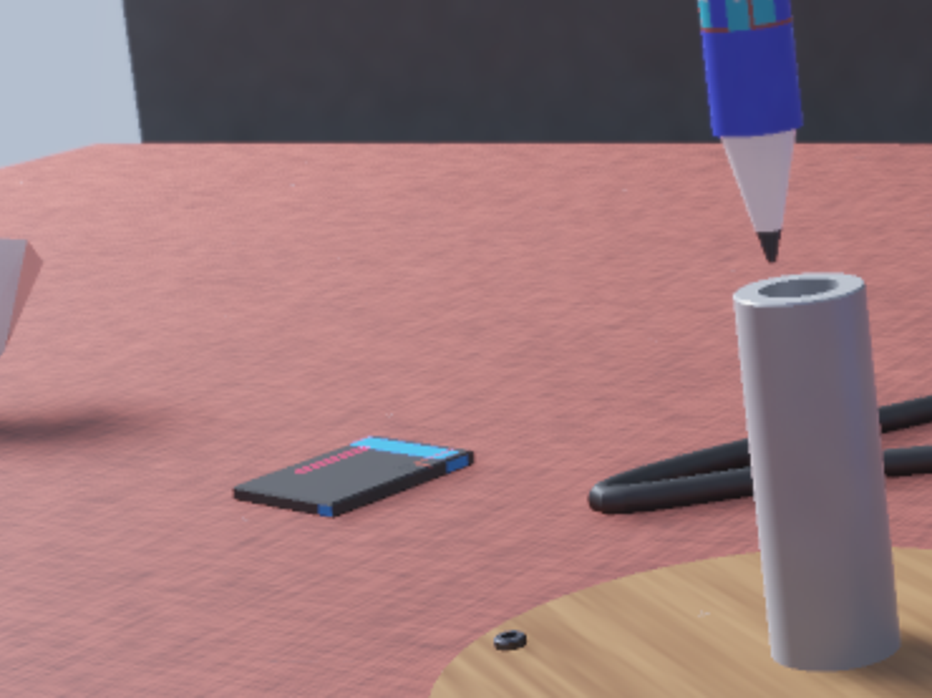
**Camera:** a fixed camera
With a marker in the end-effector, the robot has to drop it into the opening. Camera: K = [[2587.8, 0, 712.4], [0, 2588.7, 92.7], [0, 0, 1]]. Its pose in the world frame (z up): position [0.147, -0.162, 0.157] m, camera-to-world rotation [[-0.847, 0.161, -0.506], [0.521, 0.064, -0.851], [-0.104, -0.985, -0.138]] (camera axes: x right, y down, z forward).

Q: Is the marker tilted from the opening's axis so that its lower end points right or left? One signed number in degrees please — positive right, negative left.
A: 0.2
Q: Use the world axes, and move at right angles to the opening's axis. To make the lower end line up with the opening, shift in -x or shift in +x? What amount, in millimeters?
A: -x, 52.5 mm
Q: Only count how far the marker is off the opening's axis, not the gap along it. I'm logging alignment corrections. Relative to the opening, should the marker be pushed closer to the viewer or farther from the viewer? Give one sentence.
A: It should be pushed farther from the viewer.
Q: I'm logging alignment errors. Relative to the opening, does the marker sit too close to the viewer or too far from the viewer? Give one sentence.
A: It sits too close to the viewer.
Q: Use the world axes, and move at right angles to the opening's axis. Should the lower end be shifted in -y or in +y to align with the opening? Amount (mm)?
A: -y, 77.6 mm
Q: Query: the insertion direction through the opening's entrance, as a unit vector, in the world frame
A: [0.00, 0.00, -1.00]
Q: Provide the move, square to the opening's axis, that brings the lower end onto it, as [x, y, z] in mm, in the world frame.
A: [-52.5, -77.6, 0.0]
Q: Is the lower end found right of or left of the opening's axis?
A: left
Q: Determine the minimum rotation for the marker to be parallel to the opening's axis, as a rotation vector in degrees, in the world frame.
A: [0, 0, 0]
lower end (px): (772, 262)
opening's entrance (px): (799, 287)
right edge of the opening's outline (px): (840, 283)
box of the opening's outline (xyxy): [758, 278, 840, 297]
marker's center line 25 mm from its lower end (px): (750, 64)
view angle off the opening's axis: 77.6 deg
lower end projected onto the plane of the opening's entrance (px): (791, 449)
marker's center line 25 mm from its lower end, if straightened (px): (751, 64)
